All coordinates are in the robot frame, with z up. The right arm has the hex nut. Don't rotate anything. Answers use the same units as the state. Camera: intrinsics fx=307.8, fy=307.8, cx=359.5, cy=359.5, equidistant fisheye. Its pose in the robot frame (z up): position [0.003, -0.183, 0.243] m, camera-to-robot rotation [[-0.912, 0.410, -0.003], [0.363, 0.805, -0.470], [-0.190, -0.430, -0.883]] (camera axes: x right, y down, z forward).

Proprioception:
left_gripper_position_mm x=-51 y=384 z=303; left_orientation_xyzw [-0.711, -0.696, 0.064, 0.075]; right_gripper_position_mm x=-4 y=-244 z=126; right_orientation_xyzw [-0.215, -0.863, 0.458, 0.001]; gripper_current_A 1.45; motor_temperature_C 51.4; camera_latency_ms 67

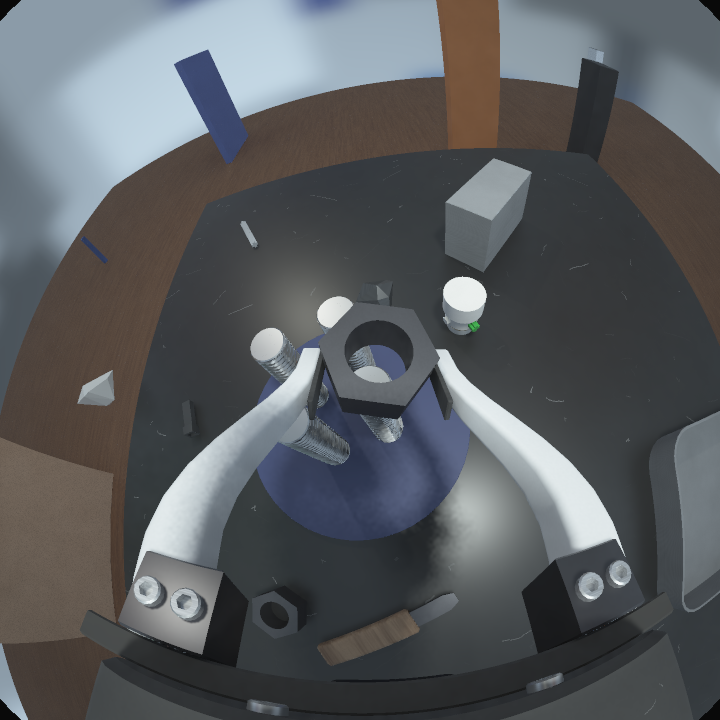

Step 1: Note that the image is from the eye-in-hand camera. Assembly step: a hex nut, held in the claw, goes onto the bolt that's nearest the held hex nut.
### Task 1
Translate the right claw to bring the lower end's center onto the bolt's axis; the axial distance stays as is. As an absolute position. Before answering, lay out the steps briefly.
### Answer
Now at x=-4 y=-244 z=126
Move by x=6 y=-6 z=0
x: -4 + 6 = 2
y: -244 - 6 = -250
z: 126 + 0 = 126
So: x=2 y=-250 z=126
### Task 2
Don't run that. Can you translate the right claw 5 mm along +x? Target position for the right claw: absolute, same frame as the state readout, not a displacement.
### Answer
x=1 y=-244 z=126
